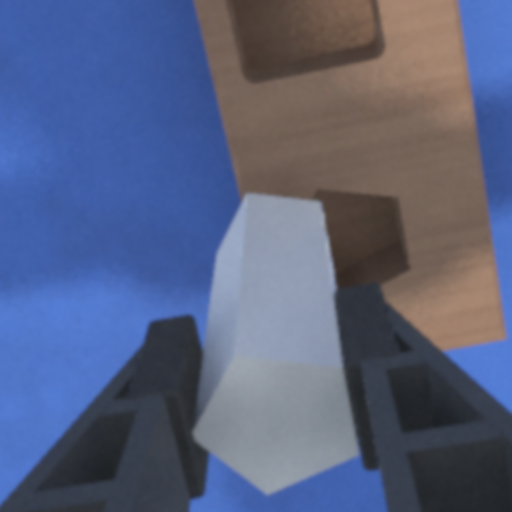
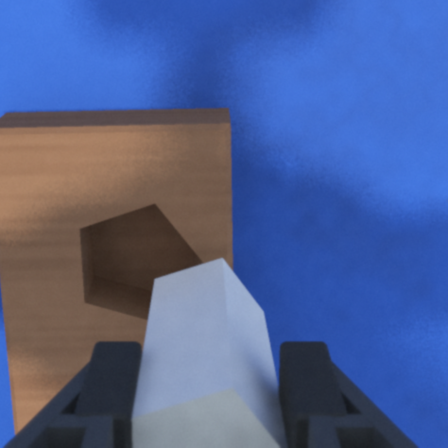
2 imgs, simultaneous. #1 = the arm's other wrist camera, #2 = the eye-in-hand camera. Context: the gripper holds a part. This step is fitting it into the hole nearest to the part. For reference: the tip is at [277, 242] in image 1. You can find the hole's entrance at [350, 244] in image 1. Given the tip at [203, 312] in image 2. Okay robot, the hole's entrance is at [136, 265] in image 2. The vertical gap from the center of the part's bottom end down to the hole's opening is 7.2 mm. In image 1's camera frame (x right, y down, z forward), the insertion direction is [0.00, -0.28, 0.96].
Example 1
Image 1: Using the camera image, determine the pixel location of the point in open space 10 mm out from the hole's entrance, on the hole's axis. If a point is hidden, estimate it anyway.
[355, 269]
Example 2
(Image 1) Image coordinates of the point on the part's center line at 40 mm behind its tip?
[278, 389]
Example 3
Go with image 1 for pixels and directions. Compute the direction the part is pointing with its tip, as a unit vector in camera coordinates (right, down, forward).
[0.00, -0.32, 0.95]
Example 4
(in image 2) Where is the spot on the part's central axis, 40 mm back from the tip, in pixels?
[204, 435]
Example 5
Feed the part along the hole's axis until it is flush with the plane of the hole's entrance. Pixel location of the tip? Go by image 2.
[204, 295]
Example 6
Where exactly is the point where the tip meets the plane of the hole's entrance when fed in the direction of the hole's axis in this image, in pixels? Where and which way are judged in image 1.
[277, 226]
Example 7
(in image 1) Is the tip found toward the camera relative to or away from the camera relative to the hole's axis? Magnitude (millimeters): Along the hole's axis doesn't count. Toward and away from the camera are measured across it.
Toward, 5 mm
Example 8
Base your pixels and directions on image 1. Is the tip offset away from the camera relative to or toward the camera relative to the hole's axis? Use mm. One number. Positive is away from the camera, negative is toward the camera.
-5
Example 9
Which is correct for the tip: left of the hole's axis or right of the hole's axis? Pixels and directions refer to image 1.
Left
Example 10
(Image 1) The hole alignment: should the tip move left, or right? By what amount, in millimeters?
Right, 13 mm
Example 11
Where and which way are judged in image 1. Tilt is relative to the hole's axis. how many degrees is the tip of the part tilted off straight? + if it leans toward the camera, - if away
+2°
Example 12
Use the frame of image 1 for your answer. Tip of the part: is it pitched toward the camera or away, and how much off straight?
Toward, 2°
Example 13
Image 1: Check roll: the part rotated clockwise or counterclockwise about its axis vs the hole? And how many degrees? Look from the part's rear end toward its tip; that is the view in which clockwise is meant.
Clockwise, 1 degree
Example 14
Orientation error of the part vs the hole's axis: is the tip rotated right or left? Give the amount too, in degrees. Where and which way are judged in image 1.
Right, 1 degree
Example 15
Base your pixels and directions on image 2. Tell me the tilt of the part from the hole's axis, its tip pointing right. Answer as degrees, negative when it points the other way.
0
